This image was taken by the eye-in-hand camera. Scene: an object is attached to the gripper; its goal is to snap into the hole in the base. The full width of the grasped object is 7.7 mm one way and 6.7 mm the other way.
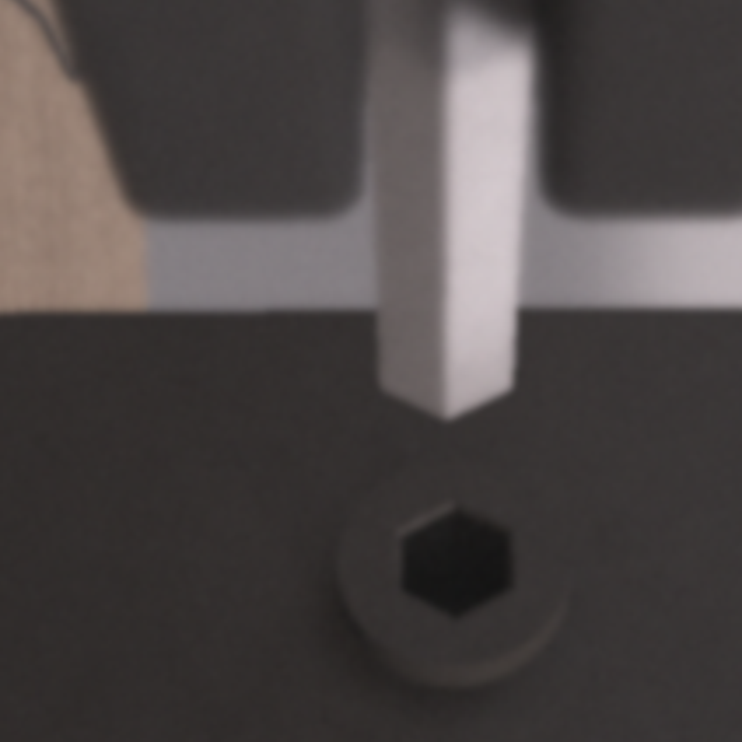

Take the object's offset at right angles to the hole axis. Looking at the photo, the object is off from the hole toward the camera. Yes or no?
Yes
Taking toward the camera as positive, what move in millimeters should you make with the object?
-2.6 mm
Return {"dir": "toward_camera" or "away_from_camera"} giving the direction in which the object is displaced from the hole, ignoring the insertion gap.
{"dir": "toward_camera"}
